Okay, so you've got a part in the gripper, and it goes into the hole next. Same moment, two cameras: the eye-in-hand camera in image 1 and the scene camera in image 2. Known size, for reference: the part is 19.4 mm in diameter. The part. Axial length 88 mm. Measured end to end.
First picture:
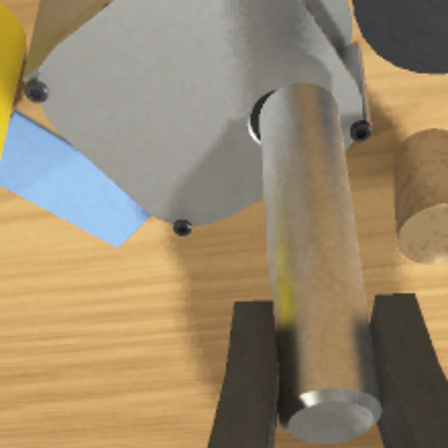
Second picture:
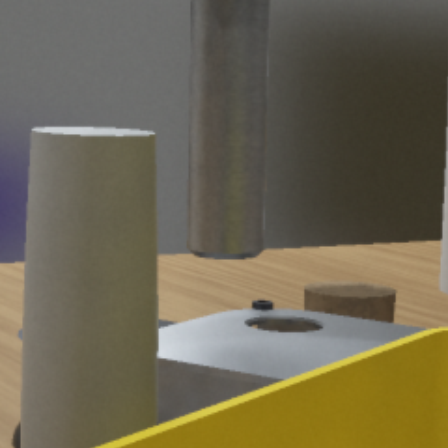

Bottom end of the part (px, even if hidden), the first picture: (298, 113)
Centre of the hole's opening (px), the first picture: (285, 121)
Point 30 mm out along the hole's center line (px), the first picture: (289, 199)
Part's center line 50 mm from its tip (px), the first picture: (314, 269)
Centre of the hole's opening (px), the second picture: (285, 323)
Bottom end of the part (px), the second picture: (225, 255)
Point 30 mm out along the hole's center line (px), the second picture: (290, 208)
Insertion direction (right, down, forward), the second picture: [-0.04, 0.98, 0.18]
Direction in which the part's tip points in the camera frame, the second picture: [-0.03, 0.99, 0.16]
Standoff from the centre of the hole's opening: 18.0 mm
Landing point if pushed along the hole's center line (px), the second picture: (223, 325)
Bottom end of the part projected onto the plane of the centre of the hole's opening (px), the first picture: (295, 66)
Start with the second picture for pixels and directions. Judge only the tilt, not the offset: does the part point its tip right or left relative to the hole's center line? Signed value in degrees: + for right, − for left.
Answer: 0.8
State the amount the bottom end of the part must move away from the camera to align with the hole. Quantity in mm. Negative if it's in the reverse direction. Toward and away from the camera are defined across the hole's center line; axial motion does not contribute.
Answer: 5.1
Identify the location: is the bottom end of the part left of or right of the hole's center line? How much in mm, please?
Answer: Left, 15.9 mm
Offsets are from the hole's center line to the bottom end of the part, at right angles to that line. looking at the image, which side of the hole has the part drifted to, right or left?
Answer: left
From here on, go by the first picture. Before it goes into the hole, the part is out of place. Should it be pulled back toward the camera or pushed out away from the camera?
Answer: Pushed out
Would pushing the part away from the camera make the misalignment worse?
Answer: No
